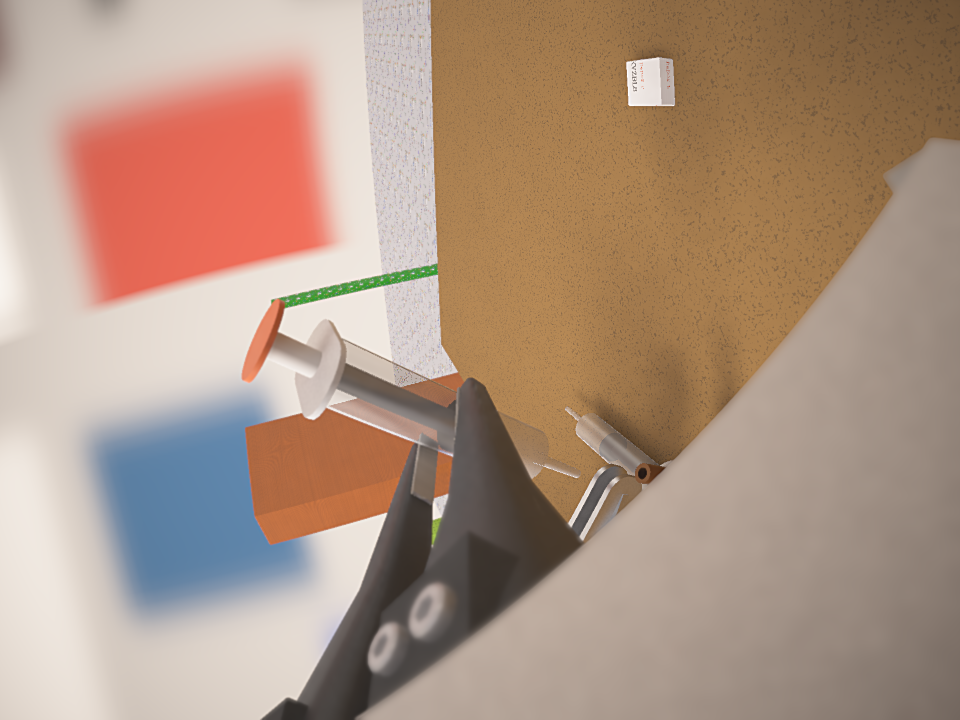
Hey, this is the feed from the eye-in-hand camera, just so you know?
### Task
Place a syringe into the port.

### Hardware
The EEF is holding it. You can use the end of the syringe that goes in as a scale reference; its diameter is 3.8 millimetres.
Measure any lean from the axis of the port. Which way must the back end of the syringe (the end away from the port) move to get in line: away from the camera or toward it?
Away from the camera
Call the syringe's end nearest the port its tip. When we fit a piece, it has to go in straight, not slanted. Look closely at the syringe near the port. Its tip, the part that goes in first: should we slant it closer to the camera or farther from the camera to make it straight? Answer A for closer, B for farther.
A
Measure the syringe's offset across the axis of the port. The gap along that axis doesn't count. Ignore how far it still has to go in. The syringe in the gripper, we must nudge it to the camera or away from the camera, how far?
To the camera, 8.7 mm.
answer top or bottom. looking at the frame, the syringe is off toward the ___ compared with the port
bottom
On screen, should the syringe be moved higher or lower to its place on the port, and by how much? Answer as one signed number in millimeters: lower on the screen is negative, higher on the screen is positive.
+3.6 mm
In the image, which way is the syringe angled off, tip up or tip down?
Tip down
